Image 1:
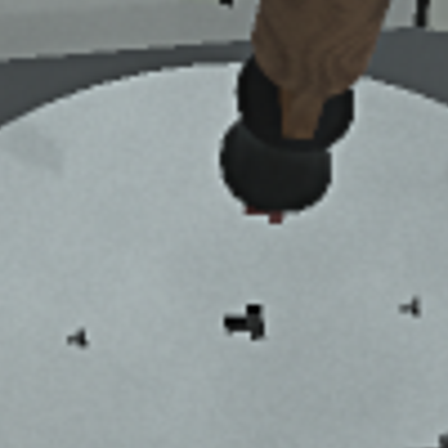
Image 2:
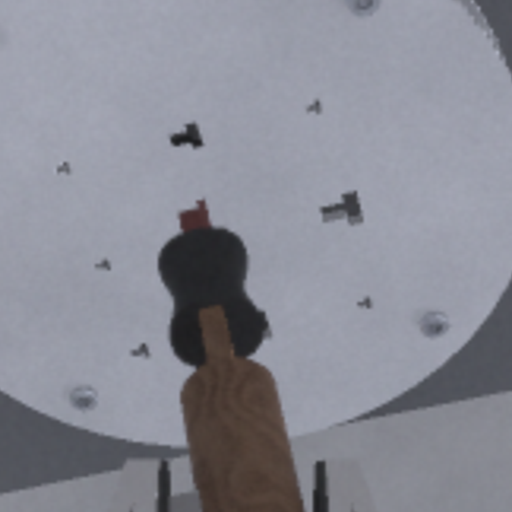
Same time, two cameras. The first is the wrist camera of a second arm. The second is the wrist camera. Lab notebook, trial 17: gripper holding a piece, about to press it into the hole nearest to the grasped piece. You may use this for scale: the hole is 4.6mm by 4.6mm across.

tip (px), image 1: (262, 208)
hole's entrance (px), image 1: (244, 323)
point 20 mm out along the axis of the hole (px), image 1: (247, 239)
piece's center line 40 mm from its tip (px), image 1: (321, 11)
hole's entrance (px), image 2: (185, 137)
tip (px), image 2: (193, 213)
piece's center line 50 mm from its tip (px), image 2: (247, 494)
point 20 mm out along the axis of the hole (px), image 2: (184, 214)
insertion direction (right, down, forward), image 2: [-0.03, -0.75, 0.66]
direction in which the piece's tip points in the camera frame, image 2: [-0.15, -0.77, 0.62]
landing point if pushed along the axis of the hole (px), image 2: (193, 124)
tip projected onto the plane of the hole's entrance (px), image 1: (257, 307)

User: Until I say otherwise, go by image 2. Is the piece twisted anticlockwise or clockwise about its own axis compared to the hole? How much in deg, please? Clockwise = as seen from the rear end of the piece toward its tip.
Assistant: Unclear from this view: probably between 19 degrees clockwise and 14 degrees anticlockwise. A closer look or another angle would help.

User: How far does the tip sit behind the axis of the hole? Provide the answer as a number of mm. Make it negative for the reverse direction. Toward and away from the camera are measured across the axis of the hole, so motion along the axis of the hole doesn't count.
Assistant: -2.4

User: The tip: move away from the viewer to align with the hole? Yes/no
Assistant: yes

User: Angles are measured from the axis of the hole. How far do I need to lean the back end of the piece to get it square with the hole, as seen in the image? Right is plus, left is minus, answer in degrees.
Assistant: -7°

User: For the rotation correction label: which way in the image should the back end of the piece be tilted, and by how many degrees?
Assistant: Left, 7°

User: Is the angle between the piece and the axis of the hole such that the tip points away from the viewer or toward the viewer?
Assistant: toward

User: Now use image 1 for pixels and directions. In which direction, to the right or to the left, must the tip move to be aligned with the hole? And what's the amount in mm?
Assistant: left, 1.5 mm

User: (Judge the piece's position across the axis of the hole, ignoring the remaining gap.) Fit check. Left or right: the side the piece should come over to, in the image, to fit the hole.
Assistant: Left
